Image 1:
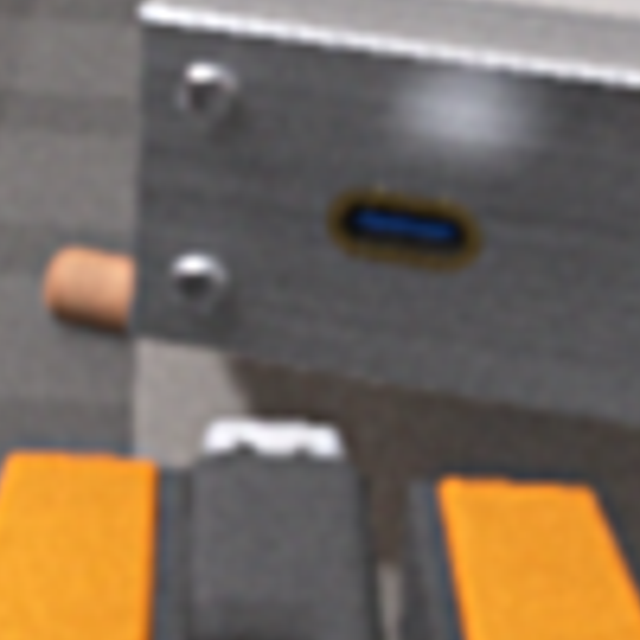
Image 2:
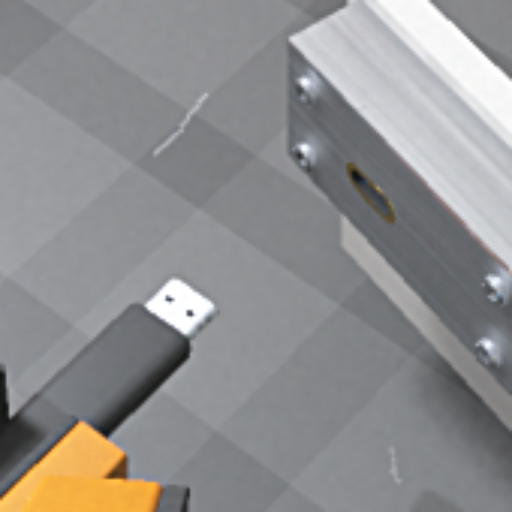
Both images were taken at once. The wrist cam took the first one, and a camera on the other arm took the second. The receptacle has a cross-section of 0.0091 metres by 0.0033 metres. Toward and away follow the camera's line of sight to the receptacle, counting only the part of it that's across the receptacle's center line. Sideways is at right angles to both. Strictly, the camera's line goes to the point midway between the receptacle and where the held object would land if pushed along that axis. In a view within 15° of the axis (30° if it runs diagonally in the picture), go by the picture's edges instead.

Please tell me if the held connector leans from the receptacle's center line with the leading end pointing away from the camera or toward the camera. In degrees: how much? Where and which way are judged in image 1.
away, 9 deg

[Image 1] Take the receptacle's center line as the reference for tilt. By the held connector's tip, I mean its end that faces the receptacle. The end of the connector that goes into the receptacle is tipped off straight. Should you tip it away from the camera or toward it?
toward

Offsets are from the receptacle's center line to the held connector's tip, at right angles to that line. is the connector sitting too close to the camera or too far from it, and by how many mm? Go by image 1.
too far from the camera, 4.0 mm

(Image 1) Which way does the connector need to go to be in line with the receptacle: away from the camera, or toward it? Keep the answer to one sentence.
It needs to go toward the camera.

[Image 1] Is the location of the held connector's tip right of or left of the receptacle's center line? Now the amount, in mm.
left, 0.6 mm

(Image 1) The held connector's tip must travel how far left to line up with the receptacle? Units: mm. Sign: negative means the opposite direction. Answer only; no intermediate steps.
-0.6

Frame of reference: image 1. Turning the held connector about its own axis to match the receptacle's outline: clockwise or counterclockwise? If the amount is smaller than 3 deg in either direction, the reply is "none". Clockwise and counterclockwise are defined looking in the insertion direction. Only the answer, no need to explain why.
none

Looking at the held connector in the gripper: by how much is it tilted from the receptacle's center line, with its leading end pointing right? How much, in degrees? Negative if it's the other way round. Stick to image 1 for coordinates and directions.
-13

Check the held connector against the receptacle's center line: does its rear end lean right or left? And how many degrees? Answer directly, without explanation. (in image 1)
right, 13 deg

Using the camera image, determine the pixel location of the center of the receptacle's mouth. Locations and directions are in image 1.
[403, 230]

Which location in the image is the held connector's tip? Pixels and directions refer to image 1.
[273, 442]

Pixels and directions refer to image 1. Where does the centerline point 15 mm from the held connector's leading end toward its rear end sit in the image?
[278, 553]

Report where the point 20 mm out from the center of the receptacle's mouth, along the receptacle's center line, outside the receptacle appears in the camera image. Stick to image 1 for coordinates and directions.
[339, 343]

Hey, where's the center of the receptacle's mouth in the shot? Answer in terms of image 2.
[370, 192]

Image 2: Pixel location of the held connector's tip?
[195, 296]

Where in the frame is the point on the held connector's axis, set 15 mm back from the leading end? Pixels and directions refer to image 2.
[122, 367]

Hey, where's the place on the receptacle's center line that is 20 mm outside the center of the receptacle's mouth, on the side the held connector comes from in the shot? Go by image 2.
[253, 262]

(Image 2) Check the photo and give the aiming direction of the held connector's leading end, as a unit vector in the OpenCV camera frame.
[0.62, -0.56, 0.55]

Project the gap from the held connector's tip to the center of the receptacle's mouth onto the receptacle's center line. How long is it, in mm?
28.1 mm

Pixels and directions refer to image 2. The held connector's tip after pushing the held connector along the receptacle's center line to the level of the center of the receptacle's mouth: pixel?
[361, 198]

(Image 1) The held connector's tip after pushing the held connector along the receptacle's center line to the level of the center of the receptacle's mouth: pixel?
[371, 270]
